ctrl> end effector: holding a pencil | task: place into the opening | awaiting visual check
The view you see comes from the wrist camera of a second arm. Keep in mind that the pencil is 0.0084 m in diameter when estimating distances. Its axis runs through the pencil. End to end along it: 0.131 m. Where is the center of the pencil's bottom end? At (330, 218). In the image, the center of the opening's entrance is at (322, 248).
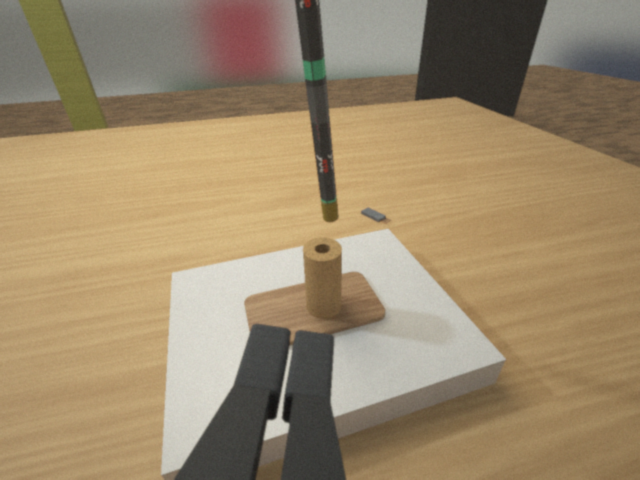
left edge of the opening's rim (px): (314, 248)
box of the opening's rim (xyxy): [314, 243, 330, 253]
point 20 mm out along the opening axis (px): (321, 217)
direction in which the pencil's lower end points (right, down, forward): [0.10, 0.72, 0.69]
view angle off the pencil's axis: 50°
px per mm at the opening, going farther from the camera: 1.1
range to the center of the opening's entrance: 18.8 cm
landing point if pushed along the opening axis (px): (331, 246)
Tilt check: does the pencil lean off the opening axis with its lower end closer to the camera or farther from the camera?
farther
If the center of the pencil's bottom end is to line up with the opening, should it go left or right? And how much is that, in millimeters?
left, 4.8 mm
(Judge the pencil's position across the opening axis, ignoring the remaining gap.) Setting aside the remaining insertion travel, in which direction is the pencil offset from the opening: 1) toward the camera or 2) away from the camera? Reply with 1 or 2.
2
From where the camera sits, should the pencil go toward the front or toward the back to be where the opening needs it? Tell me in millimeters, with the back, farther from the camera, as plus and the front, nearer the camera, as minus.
-1.8 mm
